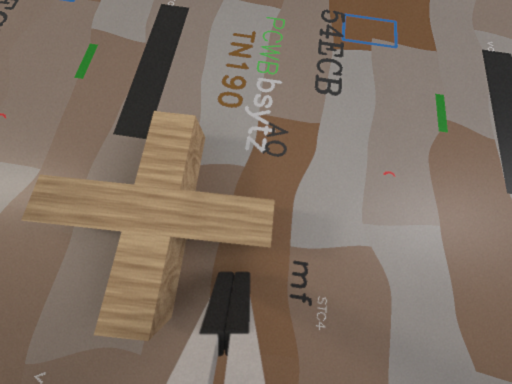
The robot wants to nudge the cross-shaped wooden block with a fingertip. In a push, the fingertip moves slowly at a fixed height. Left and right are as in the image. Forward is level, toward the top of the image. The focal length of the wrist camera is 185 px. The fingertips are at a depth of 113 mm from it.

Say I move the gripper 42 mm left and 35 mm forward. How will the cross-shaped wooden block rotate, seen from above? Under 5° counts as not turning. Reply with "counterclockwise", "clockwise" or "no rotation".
no rotation
